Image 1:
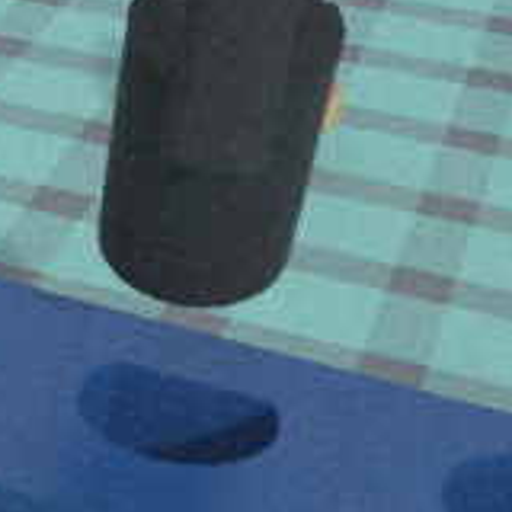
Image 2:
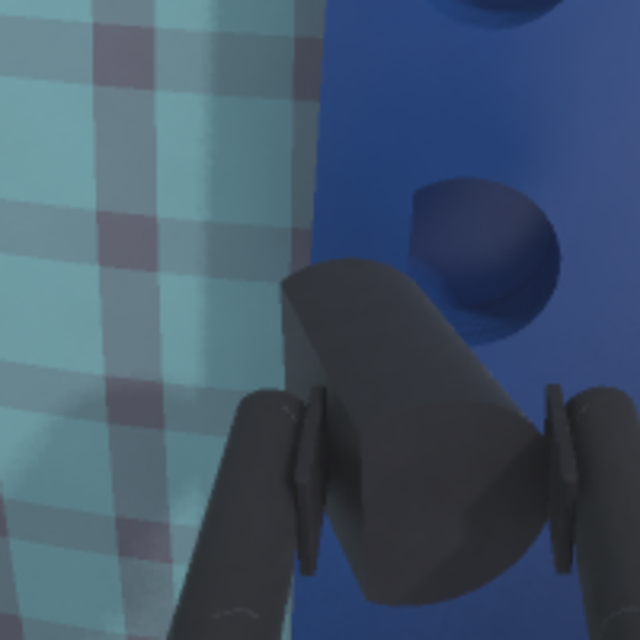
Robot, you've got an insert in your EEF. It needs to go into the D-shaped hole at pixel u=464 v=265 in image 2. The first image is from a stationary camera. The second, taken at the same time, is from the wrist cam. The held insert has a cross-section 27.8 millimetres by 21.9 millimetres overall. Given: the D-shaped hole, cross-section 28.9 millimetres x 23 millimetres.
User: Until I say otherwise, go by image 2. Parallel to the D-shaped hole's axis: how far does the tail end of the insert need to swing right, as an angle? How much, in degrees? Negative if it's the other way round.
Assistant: -18
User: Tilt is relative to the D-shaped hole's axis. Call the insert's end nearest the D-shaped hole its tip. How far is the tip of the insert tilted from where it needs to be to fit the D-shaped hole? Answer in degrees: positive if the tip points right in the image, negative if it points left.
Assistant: -18°
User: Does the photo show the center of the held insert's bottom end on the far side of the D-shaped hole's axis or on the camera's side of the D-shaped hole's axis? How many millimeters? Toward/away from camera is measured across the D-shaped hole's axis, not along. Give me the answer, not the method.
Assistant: Far side, 5.1 mm
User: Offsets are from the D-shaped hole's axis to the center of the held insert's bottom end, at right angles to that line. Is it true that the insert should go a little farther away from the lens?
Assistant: No
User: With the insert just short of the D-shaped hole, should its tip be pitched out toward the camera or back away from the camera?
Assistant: Out toward the camera
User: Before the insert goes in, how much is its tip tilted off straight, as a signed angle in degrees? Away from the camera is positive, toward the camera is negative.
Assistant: +3°
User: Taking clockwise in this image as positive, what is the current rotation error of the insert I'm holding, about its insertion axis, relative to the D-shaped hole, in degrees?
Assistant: -5°
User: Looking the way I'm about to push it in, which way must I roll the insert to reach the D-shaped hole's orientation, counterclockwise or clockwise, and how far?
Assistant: Clockwise, 5°.
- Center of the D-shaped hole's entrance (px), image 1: (177, 408)
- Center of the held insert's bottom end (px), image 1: (193, 237)
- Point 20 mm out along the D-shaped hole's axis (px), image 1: (201, 289)
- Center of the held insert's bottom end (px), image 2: (340, 349)
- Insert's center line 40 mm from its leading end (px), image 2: (433, 505)
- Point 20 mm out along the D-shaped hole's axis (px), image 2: (468, 327)
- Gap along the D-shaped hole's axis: 18.7 mm
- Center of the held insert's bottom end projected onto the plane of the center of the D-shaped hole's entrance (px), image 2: (350, 289)
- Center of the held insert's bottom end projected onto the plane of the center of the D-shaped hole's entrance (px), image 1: (172, 345)
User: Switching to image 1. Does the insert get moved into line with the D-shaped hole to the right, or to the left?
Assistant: right
